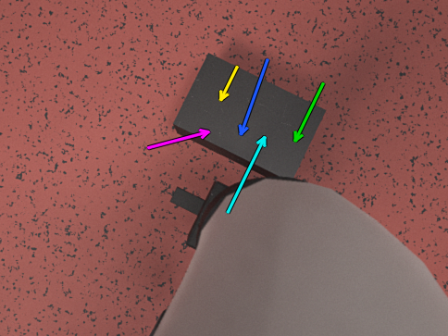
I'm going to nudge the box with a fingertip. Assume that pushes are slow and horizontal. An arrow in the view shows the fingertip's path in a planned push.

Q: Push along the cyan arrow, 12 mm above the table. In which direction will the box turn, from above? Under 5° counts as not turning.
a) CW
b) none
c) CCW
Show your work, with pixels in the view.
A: The push goes from (228, 212) to (264, 137).
In the view, it goes mostly up.
The center of mass is at (245, 122).
The push's line passes right of the center of mass.
Pushing up, right of the center of mass, turns it counterclockwise.
Answer: c
